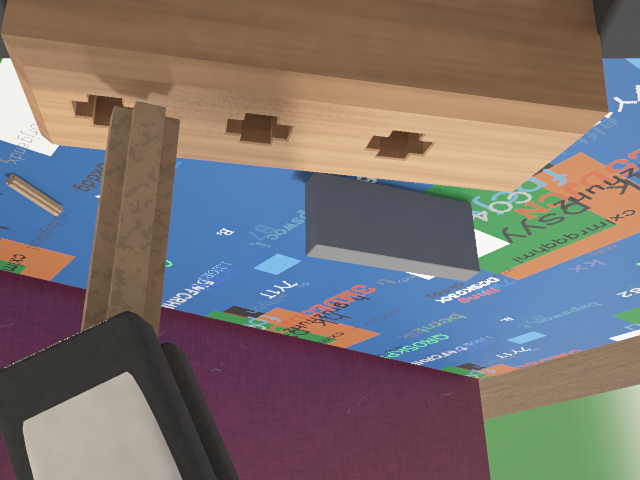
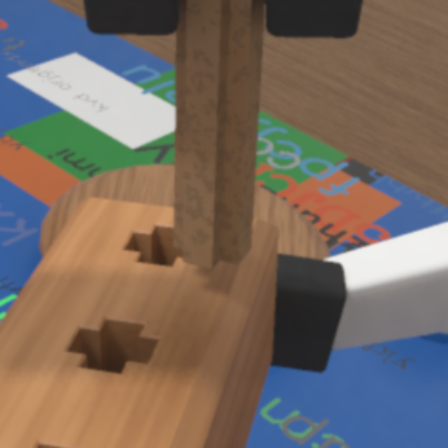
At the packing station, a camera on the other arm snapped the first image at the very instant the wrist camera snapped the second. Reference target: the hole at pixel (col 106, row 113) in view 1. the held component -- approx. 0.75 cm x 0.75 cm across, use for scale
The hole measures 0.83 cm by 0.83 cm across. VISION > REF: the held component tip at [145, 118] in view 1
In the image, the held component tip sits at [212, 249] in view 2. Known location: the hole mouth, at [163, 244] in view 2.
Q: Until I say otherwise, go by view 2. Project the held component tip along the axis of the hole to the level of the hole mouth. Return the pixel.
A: [212, 277]

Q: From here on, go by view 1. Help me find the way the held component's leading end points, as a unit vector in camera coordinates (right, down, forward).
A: [0.03, -0.94, 0.33]

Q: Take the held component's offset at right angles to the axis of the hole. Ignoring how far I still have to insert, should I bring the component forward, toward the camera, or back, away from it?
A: I should bring it back.

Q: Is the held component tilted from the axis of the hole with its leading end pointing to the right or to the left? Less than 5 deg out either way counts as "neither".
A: neither

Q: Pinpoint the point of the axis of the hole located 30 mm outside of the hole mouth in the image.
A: [74, 350]

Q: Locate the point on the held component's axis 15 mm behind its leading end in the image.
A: [130, 239]

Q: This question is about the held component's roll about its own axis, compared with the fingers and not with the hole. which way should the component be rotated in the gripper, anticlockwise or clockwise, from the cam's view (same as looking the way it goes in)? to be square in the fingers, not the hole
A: anticlockwise

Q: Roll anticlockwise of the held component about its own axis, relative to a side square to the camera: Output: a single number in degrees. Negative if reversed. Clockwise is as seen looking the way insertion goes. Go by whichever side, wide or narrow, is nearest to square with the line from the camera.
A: -7

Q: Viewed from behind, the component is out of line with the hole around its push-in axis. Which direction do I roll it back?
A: Counterclockwise

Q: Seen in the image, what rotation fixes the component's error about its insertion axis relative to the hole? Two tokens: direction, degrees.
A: anticlockwise 12

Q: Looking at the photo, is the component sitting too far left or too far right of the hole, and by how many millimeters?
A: Too far right, 4.5 mm

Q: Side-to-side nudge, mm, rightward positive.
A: -4.5 mm

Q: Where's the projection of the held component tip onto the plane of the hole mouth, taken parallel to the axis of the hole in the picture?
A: [148, 91]

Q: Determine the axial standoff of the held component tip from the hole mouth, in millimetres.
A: 3.6

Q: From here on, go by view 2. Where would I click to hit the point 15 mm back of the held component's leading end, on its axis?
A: [216, 120]
